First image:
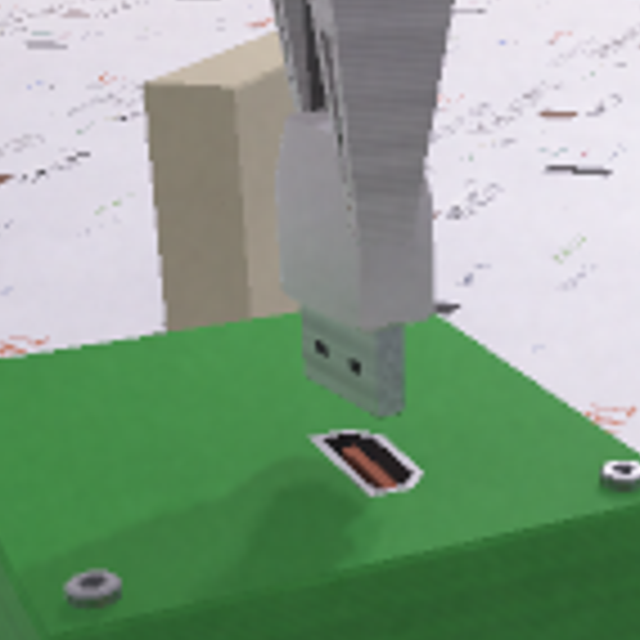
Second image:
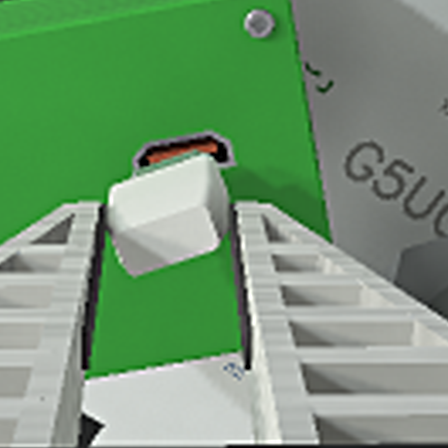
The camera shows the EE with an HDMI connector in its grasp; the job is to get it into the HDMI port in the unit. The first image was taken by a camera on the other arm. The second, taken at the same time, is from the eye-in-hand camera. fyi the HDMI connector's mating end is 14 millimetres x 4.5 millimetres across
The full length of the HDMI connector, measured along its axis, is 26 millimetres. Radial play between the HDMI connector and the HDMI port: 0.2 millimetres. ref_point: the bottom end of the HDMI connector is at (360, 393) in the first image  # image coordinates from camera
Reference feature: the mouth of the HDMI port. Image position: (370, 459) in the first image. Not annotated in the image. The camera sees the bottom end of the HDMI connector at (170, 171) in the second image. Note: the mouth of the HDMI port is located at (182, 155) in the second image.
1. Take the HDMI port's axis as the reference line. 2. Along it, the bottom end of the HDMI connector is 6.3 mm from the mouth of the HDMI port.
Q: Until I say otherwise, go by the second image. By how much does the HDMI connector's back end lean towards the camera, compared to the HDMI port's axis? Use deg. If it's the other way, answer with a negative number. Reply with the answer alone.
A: 0
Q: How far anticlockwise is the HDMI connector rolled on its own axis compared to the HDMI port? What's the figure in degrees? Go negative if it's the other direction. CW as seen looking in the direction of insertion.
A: +9
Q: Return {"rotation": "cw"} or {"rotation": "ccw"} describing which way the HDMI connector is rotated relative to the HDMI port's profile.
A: {"rotation": "ccw"}
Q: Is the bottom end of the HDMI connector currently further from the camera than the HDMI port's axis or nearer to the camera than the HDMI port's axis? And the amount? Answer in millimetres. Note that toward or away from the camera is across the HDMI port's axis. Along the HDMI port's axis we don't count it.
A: 0 mm
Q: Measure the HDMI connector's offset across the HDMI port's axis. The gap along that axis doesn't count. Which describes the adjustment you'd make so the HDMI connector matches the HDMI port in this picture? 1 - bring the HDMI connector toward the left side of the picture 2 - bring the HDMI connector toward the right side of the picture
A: 2
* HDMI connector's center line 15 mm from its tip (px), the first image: (354, 244)
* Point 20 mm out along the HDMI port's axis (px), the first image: (361, 264)
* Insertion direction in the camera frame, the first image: [0.00, 0.90, 0.43]
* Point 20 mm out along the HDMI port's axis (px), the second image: (182, 203)
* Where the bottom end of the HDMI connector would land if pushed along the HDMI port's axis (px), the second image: (170, 157)
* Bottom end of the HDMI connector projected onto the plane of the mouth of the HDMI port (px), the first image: (362, 452)
